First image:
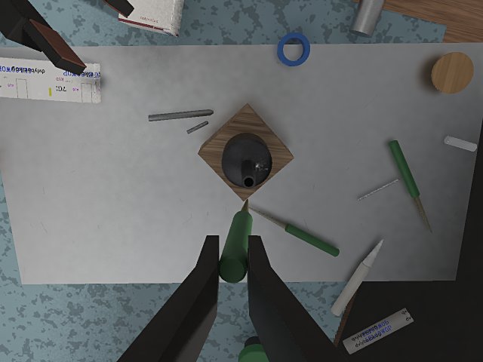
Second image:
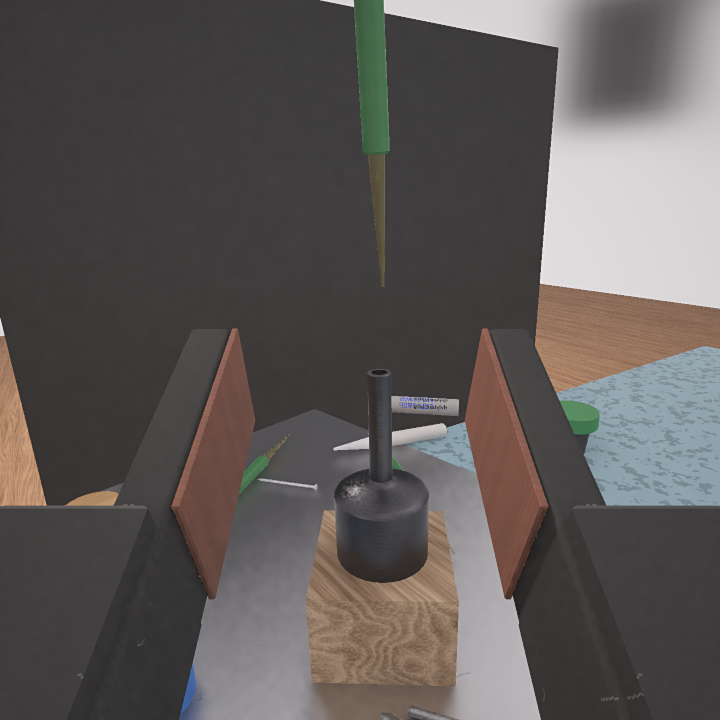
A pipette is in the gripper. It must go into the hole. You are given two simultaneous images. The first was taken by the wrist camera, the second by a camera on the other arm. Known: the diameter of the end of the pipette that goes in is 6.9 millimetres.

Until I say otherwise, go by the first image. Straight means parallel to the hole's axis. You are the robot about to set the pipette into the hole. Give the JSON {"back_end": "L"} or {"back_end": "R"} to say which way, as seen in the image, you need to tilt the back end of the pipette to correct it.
{"back_end": "R"}
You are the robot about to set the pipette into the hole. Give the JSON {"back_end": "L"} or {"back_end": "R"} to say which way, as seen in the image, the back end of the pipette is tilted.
{"back_end": "L"}
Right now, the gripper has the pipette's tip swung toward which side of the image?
Right
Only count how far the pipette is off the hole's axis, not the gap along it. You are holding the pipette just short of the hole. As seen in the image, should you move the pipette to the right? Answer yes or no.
Yes
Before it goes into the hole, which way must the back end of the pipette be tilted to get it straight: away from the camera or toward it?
The back end must be tilted 7° away from the camera.
